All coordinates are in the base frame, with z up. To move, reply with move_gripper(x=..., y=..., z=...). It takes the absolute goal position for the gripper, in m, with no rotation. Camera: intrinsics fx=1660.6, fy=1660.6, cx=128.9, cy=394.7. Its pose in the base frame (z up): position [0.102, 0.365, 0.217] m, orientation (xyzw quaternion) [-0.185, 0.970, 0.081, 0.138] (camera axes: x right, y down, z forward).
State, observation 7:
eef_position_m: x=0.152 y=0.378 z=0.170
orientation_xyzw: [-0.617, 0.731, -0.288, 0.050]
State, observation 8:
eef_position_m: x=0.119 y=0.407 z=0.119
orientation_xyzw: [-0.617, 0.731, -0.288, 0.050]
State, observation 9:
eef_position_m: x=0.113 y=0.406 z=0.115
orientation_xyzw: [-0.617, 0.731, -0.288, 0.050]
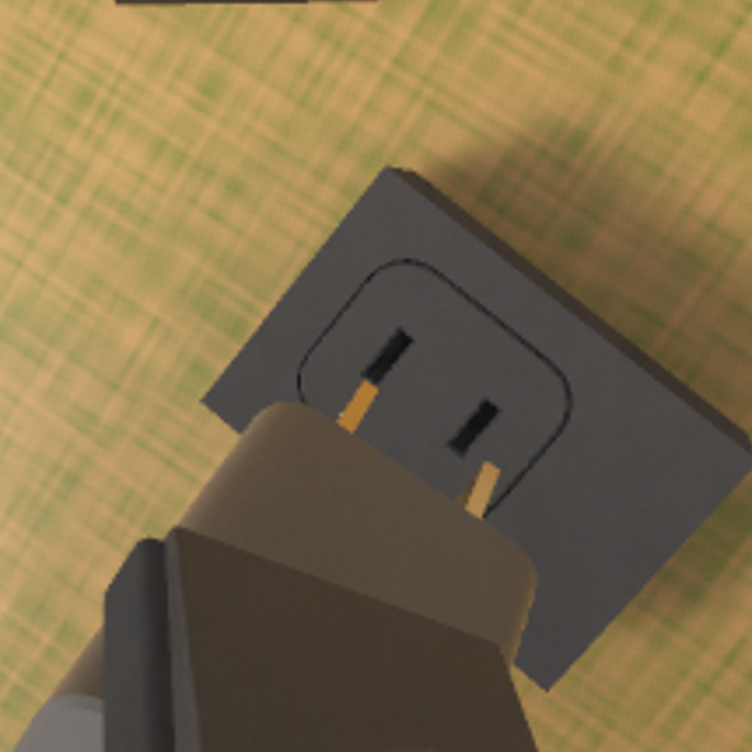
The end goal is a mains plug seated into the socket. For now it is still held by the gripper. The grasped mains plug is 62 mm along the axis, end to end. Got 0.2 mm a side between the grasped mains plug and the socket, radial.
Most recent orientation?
[-0.617, 0.731, -0.288, 0.050]
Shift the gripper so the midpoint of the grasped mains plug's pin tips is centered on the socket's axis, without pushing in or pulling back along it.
move_gripper(x=0.117, y=0.407, z=0.115)
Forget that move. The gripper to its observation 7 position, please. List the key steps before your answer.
Now at x=0.113 y=0.406 z=0.115
Move by x=0.039 y=-0.028 z=0.055
x: 0.113 + 0.039 = 0.152
y: 0.406 - 0.028 = 0.378
z: 0.115 + 0.055 = 0.170
=> move_gripper(x=0.152, y=0.378, z=0.170)
